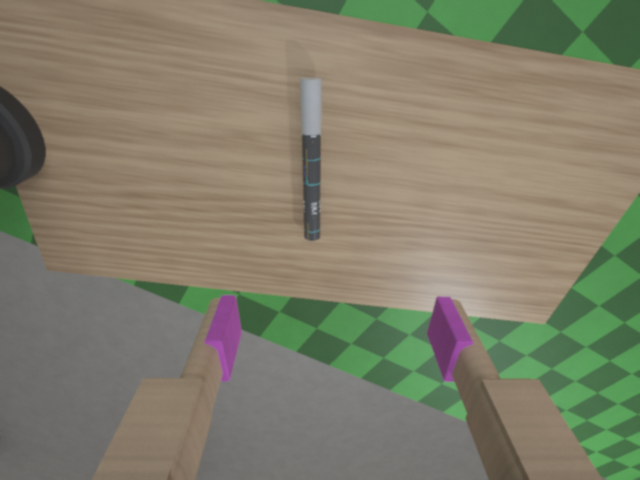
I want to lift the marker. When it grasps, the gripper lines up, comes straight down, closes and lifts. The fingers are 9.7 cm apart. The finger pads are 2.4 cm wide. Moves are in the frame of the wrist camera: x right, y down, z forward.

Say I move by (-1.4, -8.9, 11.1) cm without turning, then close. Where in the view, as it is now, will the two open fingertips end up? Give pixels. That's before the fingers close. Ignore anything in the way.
(254, 178) and (369, 179)

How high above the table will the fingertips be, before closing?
2.1 cm

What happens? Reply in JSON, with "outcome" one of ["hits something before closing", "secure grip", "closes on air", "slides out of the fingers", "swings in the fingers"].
{"outcome": "closes on air"}
